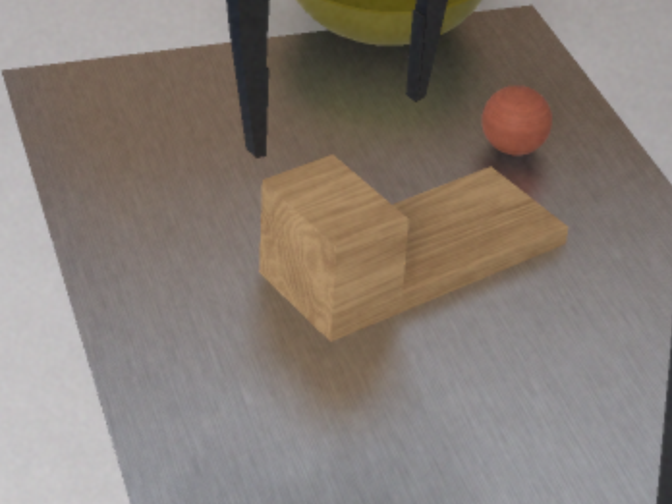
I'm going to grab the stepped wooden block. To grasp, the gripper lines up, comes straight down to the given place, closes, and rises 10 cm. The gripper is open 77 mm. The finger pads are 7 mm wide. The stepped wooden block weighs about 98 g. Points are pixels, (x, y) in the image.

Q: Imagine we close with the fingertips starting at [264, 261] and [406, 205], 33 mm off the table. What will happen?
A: It's held firmly, and lifts cleanly.
